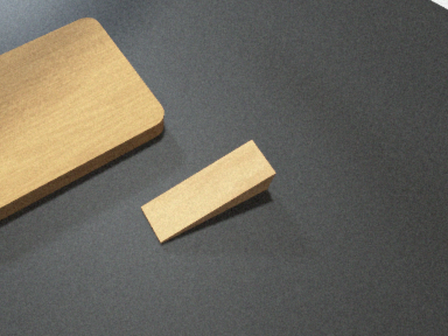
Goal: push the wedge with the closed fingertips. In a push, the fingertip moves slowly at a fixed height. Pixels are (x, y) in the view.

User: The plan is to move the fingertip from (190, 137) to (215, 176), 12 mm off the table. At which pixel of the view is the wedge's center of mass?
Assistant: (219, 186)

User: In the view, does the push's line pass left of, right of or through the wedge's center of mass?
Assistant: Through it

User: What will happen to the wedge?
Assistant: It slides along with almost no turn.
